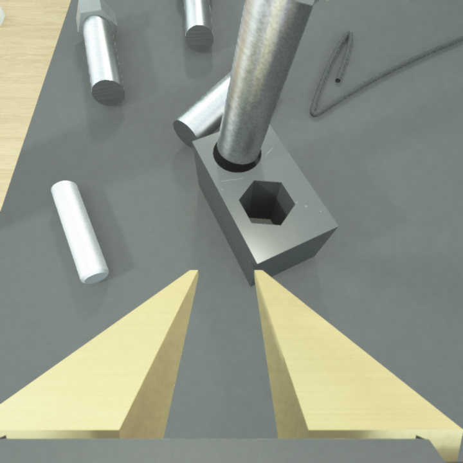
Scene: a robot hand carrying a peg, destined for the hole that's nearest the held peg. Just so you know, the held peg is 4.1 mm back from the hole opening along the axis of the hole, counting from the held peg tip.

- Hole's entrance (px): [237, 152]
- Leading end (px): [238, 147]
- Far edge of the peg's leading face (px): [238, 132]
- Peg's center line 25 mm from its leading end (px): [246, 119]
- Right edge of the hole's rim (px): [261, 153]
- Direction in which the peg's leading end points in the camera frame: [-0.18, 0.48, 0.86]
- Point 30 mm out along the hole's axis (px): [238, 121]
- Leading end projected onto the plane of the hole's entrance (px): [238, 151]

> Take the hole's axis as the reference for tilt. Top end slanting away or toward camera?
away

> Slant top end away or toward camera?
toward

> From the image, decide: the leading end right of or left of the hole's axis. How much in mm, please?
1 mm right
